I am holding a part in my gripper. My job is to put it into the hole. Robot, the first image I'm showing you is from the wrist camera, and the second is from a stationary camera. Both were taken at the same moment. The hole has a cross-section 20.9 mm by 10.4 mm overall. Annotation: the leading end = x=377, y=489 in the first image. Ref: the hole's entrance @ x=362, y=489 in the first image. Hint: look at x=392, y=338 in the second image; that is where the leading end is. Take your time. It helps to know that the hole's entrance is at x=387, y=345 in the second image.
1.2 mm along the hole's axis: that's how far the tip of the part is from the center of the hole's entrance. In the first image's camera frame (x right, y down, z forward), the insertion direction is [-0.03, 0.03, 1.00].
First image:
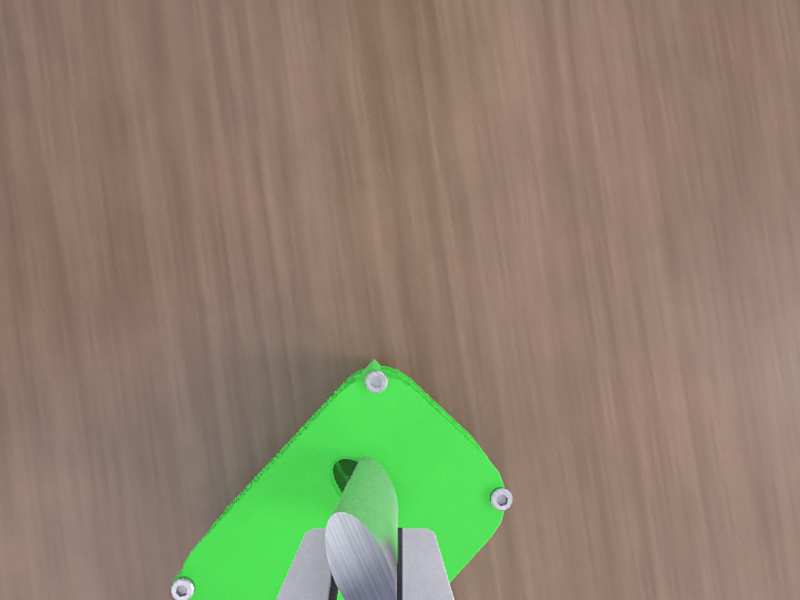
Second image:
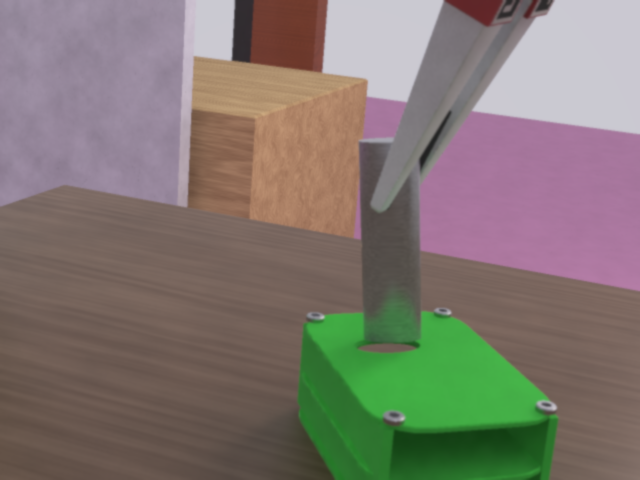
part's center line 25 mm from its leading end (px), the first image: x=373, y=510
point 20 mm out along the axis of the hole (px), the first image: x=359, y=514
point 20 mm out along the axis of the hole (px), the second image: x=393, y=288
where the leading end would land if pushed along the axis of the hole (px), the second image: x=392, y=341
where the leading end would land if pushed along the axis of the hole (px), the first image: x=377, y=488
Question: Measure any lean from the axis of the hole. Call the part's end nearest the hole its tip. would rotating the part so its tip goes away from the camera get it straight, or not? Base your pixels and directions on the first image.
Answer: no
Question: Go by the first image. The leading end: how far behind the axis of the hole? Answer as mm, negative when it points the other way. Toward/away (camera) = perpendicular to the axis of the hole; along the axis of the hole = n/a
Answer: -0.6
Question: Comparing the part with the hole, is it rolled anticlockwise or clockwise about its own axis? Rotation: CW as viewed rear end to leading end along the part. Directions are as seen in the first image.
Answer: clockwise
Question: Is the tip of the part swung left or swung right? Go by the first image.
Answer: It's swung right.
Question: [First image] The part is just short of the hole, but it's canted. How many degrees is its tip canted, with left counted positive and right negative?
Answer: -2°
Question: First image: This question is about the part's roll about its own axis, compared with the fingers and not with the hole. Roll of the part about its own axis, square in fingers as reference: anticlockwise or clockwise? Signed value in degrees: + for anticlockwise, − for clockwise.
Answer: 26
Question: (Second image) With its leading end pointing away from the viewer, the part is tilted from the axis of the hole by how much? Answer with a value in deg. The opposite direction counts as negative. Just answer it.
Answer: -1
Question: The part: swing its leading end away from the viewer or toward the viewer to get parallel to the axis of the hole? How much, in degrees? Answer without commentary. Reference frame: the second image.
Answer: 1° away
